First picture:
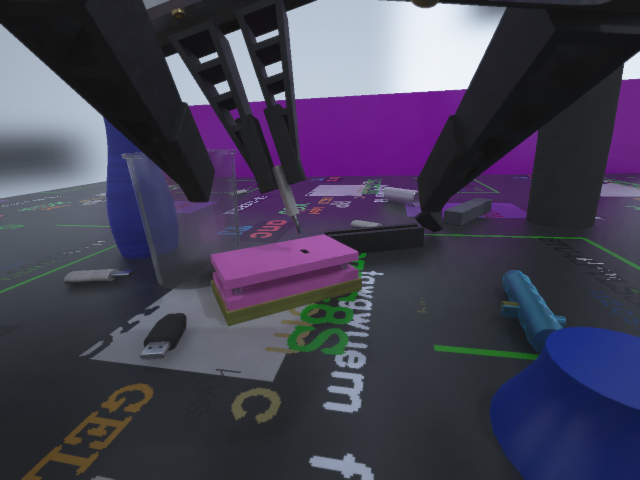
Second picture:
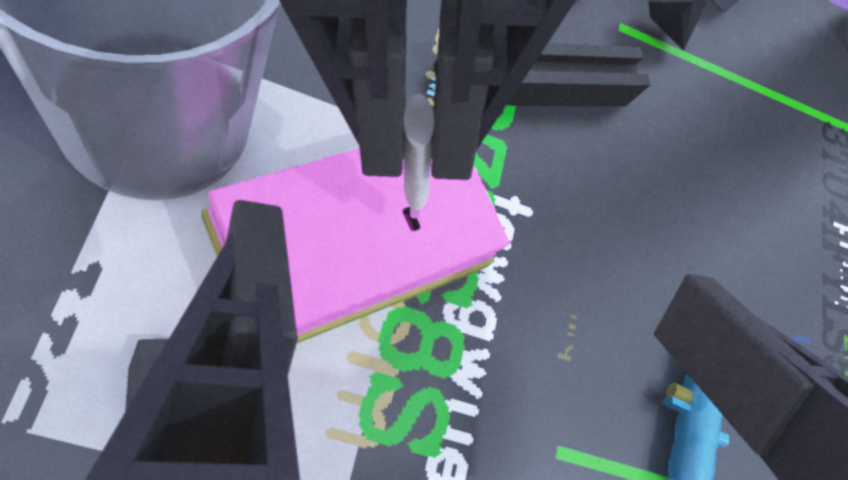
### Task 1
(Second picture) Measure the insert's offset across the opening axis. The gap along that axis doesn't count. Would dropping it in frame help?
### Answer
No

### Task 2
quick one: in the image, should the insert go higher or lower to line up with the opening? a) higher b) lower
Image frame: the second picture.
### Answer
a

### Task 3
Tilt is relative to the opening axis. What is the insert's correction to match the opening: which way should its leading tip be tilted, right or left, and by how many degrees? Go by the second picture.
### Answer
Left, 16 degrees

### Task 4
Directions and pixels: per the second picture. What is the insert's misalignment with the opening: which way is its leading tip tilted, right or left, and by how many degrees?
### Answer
Right, 16 degrees

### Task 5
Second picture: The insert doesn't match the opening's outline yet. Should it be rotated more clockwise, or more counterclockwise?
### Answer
It should be rotated more counterclockwise.

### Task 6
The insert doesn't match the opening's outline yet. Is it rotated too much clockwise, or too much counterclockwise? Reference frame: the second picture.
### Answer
It's rotated too much clockwise.

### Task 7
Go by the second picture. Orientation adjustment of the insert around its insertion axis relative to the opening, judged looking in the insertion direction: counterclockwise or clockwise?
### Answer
counterclockwise

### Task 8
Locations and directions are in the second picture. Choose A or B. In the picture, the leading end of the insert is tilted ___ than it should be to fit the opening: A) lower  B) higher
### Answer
A

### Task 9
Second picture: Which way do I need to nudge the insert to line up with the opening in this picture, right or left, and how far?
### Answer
Right, 2 mm
